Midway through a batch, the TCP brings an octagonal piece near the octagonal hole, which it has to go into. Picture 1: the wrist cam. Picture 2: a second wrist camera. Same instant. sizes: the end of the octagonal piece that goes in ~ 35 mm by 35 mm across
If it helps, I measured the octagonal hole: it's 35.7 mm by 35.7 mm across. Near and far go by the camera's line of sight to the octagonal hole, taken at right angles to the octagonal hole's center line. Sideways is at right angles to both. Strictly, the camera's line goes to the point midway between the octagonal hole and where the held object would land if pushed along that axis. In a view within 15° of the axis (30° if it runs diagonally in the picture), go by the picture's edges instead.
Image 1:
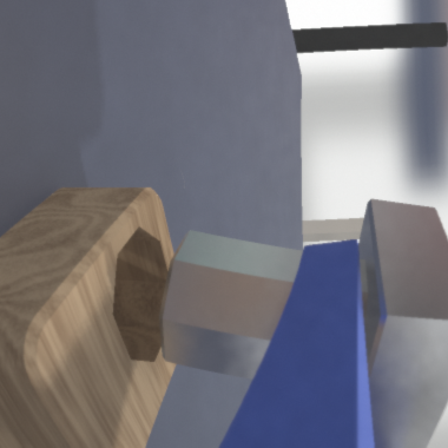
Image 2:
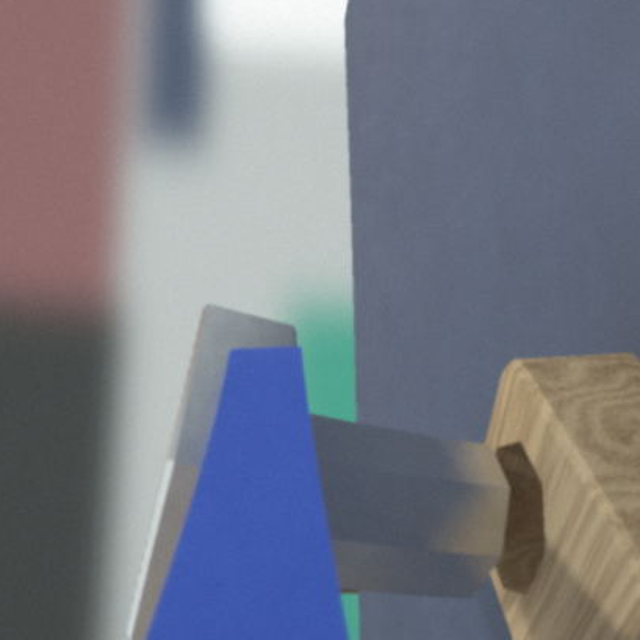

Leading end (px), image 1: (178, 297)
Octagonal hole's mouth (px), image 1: (145, 296)
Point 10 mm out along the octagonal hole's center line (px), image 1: (178, 298)
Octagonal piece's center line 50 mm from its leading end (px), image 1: (363, 327)
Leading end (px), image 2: (471, 521)
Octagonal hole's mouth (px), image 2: (512, 518)
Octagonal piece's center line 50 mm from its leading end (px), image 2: (253, 489)
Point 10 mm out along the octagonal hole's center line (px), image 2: (471, 522)
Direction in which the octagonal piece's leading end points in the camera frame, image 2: [0.96, 0.27, 0.12]
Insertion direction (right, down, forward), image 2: [1.00, 0.05, 0.07]
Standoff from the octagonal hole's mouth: 9.9 mm
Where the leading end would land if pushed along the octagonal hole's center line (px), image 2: (511, 517)
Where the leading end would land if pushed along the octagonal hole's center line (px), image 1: (145, 295)
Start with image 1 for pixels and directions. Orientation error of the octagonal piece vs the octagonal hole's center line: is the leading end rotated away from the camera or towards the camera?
Towards
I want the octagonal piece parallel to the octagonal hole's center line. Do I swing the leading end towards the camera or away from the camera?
Away
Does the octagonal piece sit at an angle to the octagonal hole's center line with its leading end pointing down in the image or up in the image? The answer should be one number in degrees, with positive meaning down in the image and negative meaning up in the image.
-10
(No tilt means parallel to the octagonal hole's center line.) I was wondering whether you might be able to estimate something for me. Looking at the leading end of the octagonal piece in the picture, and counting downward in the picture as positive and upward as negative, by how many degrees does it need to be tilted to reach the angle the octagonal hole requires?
+10°
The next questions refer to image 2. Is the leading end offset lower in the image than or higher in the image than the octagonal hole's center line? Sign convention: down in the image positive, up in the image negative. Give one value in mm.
-0.1
